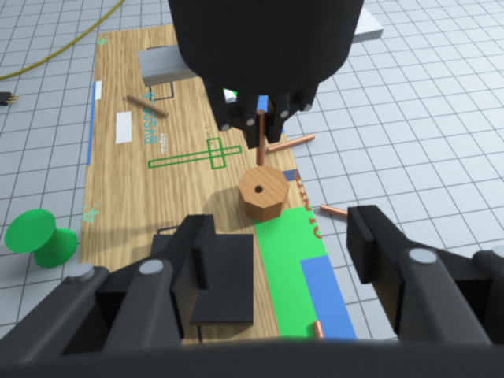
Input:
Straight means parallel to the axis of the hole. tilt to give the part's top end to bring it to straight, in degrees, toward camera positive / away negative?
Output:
+1.9°
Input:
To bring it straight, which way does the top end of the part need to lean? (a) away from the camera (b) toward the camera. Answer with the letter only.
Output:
b
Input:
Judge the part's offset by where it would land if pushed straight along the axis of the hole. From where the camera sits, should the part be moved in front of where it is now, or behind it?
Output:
in front
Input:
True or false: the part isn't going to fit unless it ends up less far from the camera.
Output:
True
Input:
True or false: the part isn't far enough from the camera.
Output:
False
